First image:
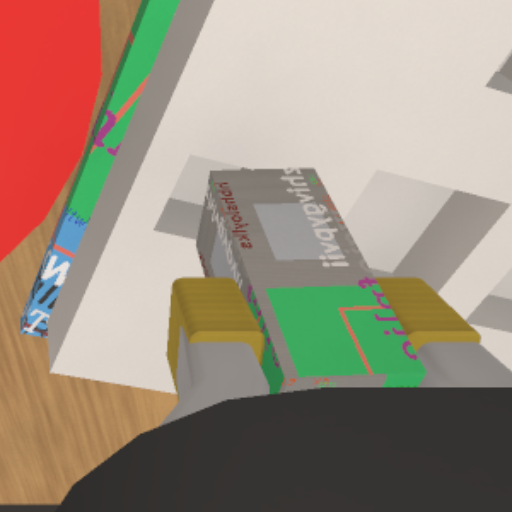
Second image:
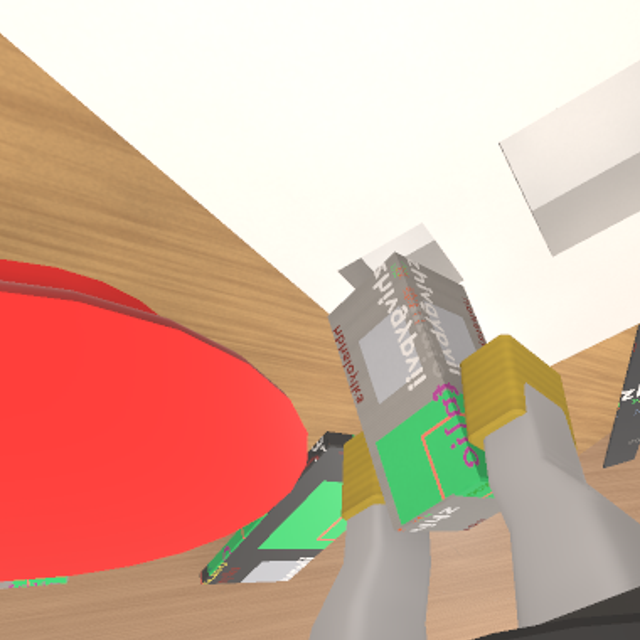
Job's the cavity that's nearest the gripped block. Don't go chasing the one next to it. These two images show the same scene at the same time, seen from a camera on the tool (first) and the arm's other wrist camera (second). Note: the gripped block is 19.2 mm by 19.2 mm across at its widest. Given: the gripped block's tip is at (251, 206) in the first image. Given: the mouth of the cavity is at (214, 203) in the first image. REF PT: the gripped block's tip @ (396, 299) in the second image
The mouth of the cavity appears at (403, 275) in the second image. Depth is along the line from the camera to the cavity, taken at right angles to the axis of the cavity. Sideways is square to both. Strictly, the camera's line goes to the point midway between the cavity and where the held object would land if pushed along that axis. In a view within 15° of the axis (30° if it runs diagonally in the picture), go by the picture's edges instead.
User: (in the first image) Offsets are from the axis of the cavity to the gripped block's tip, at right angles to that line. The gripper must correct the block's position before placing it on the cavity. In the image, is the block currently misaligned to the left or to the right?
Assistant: To the right

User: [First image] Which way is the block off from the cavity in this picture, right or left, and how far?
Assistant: Right, 6 mm

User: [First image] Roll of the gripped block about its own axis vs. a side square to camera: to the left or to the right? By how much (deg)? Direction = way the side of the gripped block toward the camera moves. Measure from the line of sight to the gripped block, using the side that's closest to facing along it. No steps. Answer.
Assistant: 26° right

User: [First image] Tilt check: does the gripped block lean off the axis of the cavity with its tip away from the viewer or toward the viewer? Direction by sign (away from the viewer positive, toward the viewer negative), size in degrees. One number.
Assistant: -5

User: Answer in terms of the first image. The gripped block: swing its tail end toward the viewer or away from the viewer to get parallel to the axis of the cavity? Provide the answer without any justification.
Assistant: Toward

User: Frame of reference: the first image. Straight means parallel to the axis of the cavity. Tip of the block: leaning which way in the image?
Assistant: Right

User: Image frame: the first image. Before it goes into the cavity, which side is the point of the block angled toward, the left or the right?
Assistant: It's angled toward the right.

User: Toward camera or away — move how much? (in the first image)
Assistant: 6 mm away from the camera.

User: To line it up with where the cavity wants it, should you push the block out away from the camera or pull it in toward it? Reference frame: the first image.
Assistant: Push out

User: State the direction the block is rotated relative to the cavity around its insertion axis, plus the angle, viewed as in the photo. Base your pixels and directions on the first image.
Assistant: counterclockwise, 17°
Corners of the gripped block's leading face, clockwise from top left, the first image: (211, 170), (310, 168), (287, 239), (197, 242)
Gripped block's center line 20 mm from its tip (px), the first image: (283, 285)
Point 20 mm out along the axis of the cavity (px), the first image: (240, 264)
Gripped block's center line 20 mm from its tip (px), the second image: (428, 385)
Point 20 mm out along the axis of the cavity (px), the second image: (425, 348)
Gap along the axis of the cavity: 13 mm
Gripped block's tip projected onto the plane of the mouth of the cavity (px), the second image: (382, 250)
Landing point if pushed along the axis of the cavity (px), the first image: (233, 170)

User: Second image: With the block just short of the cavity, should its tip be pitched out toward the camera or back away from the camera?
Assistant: Back away from the camera

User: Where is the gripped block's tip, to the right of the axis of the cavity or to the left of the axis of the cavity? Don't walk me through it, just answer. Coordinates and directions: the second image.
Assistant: Left
